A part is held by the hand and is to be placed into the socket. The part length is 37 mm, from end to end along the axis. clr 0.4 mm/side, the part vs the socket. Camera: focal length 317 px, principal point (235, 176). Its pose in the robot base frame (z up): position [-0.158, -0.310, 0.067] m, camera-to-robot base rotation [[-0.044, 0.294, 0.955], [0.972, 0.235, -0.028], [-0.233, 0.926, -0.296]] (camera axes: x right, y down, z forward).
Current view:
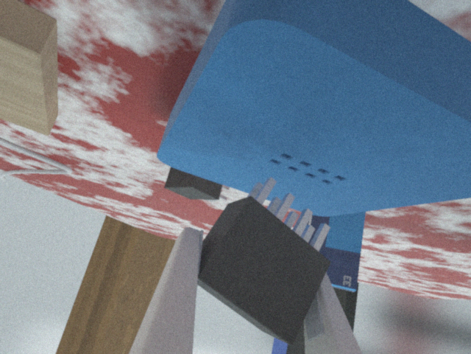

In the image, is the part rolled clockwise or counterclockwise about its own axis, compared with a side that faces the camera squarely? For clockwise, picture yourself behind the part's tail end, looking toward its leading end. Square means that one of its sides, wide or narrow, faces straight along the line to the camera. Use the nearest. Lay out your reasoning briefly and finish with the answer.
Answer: Across its leading end, its midline runs from (263, 180) to (320, 228)
Square to the camera, that would run from (258, 185) to (328, 225)
So it's rolled about 25° clockwise
Answer: Clockwise

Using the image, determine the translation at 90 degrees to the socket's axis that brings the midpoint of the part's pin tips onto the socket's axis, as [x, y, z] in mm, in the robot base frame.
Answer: [10.7, 4.9, 0.0]

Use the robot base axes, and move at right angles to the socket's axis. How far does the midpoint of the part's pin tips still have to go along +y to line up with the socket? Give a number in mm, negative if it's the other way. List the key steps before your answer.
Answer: Move right ≈ 2.9 mm, along [-0.18, 0.98, 0.00]
Move to the far side ≈ 11.5 mm, along [0.98, 0.18, 0.00]
y: 2.9 × 0.98 + 11.5 × 0.18 = 4.9 mm
Answer: 4.9

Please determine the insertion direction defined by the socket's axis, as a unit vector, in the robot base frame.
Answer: [0.00, 0.00, -1.00]

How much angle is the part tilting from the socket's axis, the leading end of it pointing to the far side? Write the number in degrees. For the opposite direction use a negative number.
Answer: 12

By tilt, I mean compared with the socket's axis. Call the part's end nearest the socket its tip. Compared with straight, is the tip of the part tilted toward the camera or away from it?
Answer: The tip is tilted 12° away from the camera.

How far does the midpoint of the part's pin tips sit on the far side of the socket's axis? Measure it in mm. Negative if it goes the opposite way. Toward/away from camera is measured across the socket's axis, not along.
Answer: -11.5

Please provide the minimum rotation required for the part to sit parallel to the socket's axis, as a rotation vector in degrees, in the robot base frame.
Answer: [-19, 8, 0]

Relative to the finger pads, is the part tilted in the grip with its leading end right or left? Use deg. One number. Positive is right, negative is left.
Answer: 19

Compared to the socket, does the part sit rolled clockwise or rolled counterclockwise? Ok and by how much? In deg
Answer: 1° clockwise

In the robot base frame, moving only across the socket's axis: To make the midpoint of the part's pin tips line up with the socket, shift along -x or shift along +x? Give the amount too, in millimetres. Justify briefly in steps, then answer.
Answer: Move right ≈ 2.9 mm, along [-0.18, 0.98, 0.00]
Move to the far side ≈ 11.5 mm, along [0.98, 0.18, 0.00]
x: 2.9 × -0.18 + 11.5 × 0.98 = 10.7 mm
Answer: 10.7 mm +x

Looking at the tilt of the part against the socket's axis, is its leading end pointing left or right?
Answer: Right
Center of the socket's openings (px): (307, 170)
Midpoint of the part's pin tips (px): (292, 204)
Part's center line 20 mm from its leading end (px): (263, 256)
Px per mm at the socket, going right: 2.7
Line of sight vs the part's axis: 65°
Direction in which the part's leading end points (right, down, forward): [0.52, -0.75, 0.40]
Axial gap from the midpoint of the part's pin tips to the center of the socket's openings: 17.4 mm
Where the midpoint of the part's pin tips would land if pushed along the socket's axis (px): (301, 157)
